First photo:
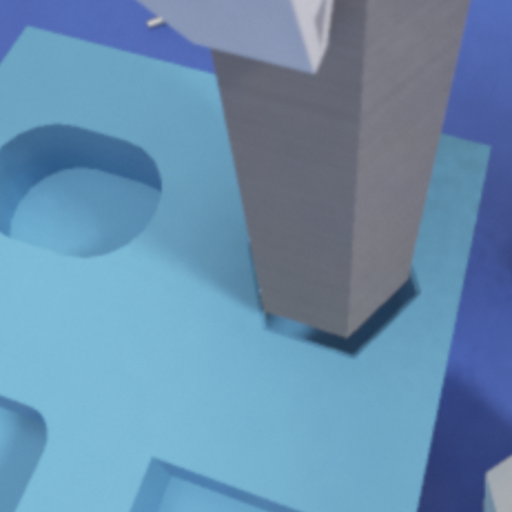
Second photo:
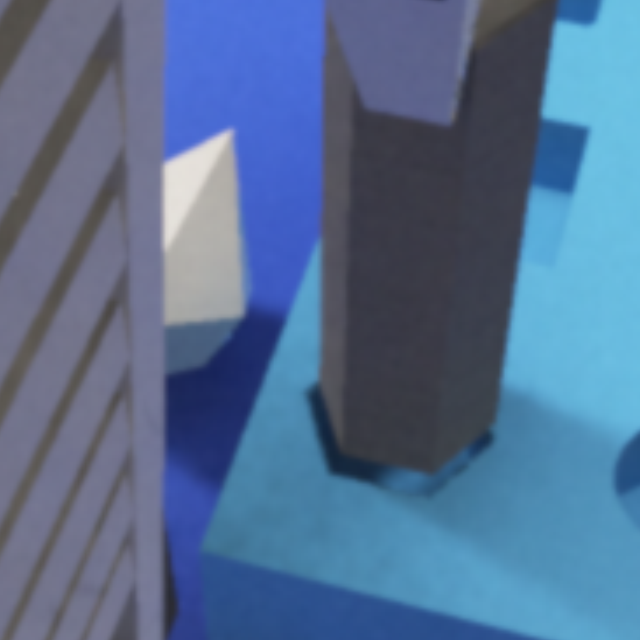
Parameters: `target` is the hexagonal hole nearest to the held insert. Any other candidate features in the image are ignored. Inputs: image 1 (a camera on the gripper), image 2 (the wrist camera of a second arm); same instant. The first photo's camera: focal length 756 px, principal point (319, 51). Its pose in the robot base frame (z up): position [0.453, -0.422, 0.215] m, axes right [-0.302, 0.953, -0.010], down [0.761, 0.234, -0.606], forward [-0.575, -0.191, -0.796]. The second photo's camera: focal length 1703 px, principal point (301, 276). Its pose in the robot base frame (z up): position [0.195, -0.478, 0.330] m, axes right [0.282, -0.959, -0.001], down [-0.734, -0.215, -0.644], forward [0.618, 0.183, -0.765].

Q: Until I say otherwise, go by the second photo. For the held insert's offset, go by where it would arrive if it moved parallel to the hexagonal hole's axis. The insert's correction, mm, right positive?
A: -1 mm

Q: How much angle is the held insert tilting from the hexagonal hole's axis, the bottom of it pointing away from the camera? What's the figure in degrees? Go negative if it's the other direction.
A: 0
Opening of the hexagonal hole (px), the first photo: (332, 266)
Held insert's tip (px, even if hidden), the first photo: (327, 256)
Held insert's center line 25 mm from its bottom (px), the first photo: (327, 206)
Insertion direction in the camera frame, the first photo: [0.01, 0.61, 0.80]
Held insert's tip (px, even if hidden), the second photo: (406, 404)
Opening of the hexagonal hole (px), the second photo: (400, 415)
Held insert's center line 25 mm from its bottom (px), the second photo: (412, 325)
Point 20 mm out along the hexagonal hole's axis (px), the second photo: (404, 354)
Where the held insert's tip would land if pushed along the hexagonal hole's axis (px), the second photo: (405, 416)
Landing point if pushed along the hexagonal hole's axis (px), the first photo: (327, 264)

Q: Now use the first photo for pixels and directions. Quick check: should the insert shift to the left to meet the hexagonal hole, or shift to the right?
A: It should shift to the right.

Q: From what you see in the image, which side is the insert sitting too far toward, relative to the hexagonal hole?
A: The left
